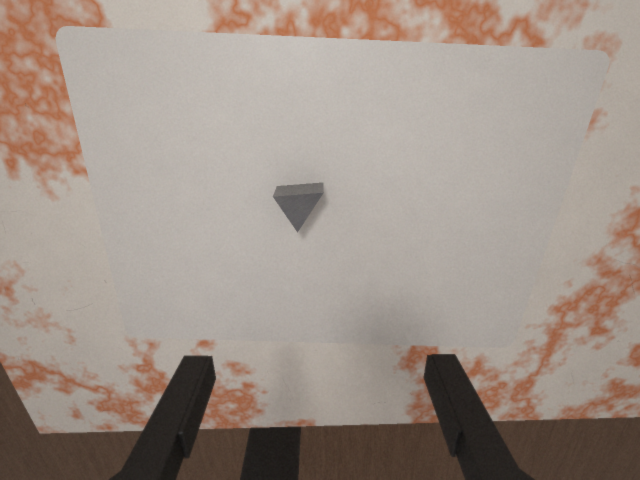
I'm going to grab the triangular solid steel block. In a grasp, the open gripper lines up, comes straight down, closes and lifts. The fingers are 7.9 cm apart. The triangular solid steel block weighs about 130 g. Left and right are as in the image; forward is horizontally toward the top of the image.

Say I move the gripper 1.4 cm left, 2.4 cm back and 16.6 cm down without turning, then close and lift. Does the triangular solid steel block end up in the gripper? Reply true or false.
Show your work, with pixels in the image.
Open fingertips: (255, 239) and (350, 239)
Their height above the table: 1.2 cm
Way in: clear.
Between the pads: nothing. They close 0.7 cm to the side of it.
Answer: false
